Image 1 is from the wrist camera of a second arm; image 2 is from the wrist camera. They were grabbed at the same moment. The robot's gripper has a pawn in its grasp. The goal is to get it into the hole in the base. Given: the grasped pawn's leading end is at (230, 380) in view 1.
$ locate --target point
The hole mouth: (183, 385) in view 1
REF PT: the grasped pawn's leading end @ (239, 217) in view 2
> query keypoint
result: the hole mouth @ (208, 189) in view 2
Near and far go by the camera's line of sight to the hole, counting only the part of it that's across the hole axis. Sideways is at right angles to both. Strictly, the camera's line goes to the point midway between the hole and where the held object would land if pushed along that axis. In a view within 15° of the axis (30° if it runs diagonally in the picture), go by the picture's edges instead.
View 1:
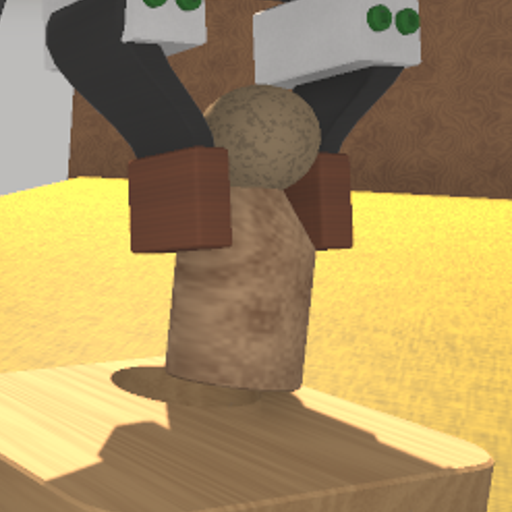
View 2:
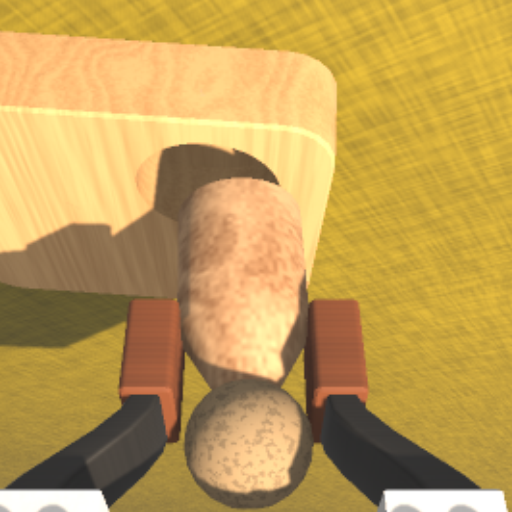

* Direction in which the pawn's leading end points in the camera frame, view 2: [-0.04, -0.89, 0.46]
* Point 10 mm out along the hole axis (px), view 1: (187, 339)
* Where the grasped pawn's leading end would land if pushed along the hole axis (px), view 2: (240, 208)
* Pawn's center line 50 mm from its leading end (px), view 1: (255, 138)

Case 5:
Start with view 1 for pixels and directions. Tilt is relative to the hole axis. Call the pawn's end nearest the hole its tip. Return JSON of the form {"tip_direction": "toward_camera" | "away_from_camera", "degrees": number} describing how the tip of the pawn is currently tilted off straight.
{"tip_direction": "toward_camera", "degrees": 8}

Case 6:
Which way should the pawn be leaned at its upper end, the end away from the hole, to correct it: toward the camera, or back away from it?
Toward the camera
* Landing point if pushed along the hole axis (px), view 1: (229, 390)
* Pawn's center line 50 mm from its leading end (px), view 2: (248, 446)
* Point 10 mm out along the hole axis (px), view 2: (204, 232)

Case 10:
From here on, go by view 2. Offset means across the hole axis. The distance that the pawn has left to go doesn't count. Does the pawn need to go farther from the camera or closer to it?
Closer to the camera, by 5.4 mm.

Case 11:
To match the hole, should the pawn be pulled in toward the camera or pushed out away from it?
Pulled in
